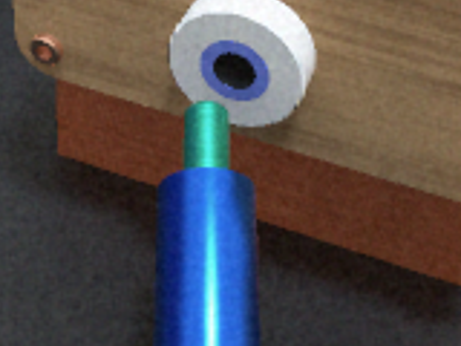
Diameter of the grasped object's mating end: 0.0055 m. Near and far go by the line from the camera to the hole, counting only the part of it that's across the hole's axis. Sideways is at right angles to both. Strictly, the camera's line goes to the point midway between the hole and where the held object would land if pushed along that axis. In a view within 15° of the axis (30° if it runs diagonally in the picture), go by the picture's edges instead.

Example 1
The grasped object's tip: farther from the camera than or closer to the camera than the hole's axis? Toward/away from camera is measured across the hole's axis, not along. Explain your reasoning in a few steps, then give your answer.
Tip at x=206, y=108, hole at x=234, y=71
Gap along the axis ≈ 6.8 mm
Pushed straight in, it lands at x=224, y=76
Its miss has a component of 9.2 px farther from the camera
Scale that way ≈ 5.84 px/mm
Offset = 9.2 / 5.84 = 1.6 mm
Final answer: farther
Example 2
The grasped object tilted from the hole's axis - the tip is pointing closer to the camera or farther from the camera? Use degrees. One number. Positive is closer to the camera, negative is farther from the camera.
+12
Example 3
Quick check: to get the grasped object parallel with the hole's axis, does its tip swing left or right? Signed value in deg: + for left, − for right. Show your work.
Tip at x=206, y=108
20 mm back along its center line: x=206, y=264
If it were straight, that would be at x=143, y=220
The difference has a component of 78.2 px right
At about 9.15 px/mm, that's 78.2 / 9.15 = 8.5 mm
Its back end leans asin(8.5 / 20) = 25° that way, so its tip points left
Final answer: -25
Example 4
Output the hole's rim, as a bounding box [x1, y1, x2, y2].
[213, 52, 255, 89]
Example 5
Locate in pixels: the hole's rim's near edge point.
x=242, y=56
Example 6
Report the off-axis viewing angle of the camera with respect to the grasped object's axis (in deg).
60
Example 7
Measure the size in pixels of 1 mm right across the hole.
7.8
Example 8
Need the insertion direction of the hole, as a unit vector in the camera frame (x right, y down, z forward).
[0.35, -0.51, 0.79]
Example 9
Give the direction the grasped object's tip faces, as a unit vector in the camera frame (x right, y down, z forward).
[0.00, -0.79, 0.61]
